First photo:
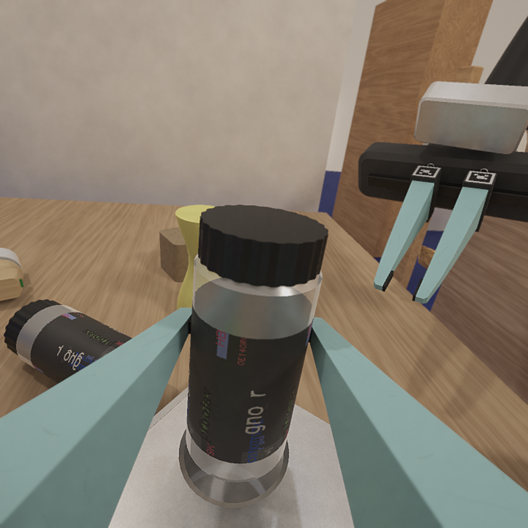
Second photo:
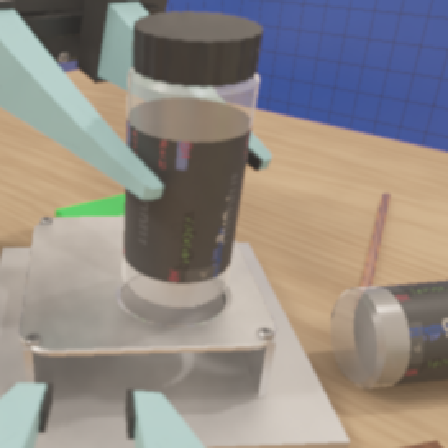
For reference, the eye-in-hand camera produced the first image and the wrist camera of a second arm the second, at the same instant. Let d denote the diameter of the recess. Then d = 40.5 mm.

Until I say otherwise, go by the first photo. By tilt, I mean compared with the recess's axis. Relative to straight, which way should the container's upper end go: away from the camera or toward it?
Its upper end should go toward the camera.

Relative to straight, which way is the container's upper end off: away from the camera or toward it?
Its upper end is off away from the camera.

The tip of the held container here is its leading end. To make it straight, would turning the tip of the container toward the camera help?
No
